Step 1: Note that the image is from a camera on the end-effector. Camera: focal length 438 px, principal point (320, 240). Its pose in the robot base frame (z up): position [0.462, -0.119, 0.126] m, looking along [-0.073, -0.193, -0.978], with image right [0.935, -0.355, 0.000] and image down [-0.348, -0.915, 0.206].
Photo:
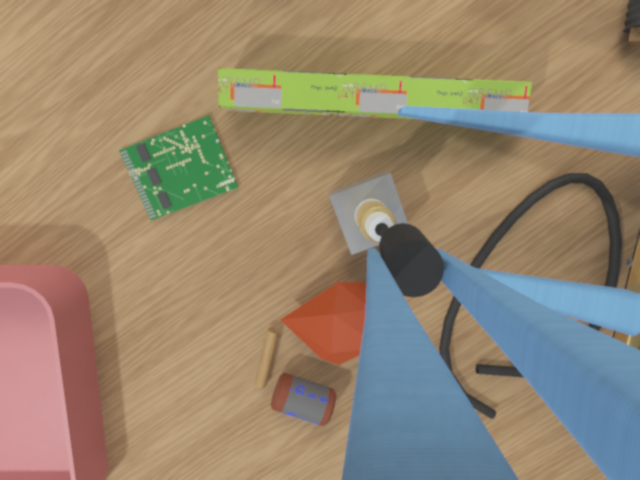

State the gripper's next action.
Tilt the gripped marker cap's rear end 5 deg right, pivoting on its leading end. Shift the gripped marker cap 2.8 mm left. Then slide it straight on.

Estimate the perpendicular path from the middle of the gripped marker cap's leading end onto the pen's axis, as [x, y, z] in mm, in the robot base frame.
[-2.7, 0.8, 0.0]

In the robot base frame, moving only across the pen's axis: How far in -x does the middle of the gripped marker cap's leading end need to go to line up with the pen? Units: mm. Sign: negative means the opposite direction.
+2.7

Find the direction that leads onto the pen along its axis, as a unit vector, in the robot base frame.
[0.00, 0.00, -1.00]
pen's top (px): (384, 232)
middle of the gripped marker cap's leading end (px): (402, 246)
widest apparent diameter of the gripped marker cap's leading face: 47 px
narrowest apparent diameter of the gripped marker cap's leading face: 45 px
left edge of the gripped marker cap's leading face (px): (378, 245)
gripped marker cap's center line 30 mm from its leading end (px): (412, 266)
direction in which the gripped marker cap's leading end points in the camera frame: [0.09, -0.18, 0.98]

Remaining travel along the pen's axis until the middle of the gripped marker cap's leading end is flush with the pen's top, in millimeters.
Unclear when looking along the axis: roughly 13 to 32 mm. A side view would help.
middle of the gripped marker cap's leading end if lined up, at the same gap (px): (394, 246)
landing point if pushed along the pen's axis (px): (390, 232)
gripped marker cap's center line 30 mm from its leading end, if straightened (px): (421, 268)
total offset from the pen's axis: 2.8 mm
